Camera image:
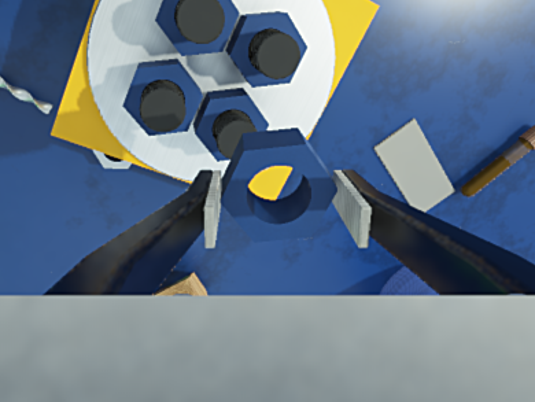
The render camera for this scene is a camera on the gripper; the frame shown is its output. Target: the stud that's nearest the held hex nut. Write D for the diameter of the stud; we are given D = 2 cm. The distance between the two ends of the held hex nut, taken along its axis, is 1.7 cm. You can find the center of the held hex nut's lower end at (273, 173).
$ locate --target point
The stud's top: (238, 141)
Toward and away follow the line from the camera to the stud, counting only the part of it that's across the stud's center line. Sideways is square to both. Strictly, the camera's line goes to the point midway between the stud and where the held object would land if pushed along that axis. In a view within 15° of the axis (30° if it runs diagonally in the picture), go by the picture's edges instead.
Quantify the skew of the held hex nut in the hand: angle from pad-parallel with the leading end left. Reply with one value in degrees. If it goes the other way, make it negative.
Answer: +2

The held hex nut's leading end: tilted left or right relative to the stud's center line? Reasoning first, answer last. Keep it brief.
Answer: Leading end at (273, 173)
10 mm back along its center line: (276, 186)
If it were straight, that would be at (281, 186)
The difference has a component of 3.9 px left
At about 3.07 px/mm, that's 3.9 / 3.07 = 1.3 mm
Its rear end leans asin(1.3 / 10) = 7° that way, so its leading end points right
So: Right

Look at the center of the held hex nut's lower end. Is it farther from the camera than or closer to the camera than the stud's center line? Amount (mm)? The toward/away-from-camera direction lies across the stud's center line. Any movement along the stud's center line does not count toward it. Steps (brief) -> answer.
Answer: Leading end at (273, 173), stud at (238, 141)
Gap along the axis ≈ 45.2 mm
Pushed straight on, it lands at (249, 132)
Its miss has a component of 2.2 px closer to the camera
Scale that way ≈ 2.07 px/mm
Offset = 2.2 / 2.07 = 1.1 mm
So: 1.1 mm closer
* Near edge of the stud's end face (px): (229, 124)
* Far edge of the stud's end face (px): (246, 157)
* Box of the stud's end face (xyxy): [218, 121, 257, 159]
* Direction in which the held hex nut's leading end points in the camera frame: [-0.03, -0.38, 0.93]
